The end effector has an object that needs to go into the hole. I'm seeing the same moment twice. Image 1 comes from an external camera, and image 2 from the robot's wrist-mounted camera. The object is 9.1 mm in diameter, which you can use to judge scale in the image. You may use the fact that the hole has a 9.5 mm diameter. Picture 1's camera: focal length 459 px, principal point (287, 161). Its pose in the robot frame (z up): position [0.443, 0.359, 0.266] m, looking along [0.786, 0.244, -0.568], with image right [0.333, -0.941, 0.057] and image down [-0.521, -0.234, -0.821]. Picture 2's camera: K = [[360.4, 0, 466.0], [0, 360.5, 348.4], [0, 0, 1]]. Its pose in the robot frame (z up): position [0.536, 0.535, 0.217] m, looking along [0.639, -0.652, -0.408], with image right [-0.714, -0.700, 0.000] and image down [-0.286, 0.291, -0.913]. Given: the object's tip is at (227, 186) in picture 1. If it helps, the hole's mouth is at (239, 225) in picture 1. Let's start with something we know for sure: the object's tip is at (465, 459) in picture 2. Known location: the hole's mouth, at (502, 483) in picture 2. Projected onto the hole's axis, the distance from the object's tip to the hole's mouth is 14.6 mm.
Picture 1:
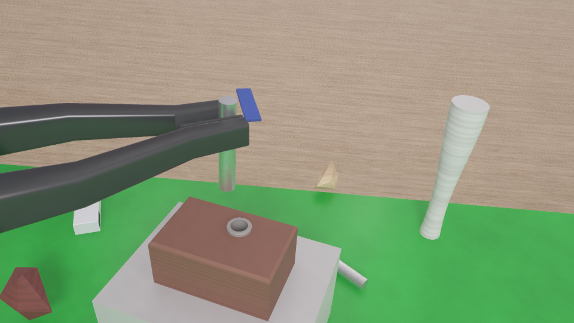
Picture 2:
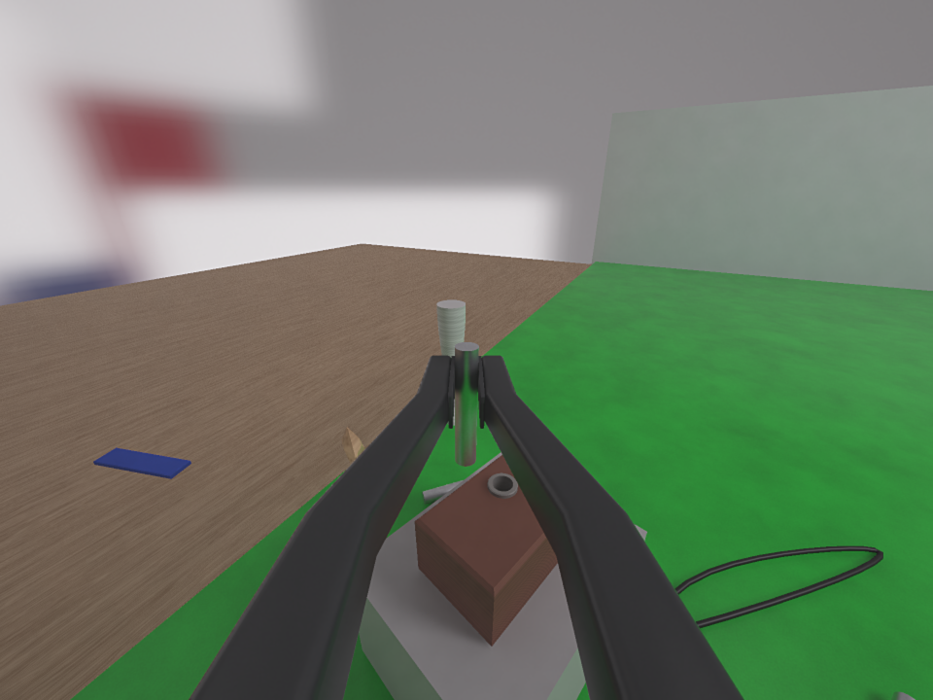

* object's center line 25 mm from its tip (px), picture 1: (227, 148)
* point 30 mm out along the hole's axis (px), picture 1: (239, 181)
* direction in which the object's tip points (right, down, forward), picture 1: [-0.08, 0.82, 0.57]
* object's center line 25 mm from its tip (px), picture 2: (466, 409)
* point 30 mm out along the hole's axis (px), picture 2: (505, 428)
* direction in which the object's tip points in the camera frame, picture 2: [-0.01, 0.92, 0.38]
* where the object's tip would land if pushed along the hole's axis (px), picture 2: (465, 484)
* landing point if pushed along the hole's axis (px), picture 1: (227, 206)

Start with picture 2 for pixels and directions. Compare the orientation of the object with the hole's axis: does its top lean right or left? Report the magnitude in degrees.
0.5° right

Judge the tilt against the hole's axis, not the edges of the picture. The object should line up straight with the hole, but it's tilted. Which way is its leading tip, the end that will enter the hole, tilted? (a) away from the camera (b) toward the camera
b

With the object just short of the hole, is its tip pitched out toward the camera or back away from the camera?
Out toward the camera

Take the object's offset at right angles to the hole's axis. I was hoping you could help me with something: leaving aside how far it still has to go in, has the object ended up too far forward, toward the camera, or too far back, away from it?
forward

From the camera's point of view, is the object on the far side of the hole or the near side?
The near side

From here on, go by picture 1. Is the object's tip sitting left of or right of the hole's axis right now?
left

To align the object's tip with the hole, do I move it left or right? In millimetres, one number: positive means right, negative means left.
6.3
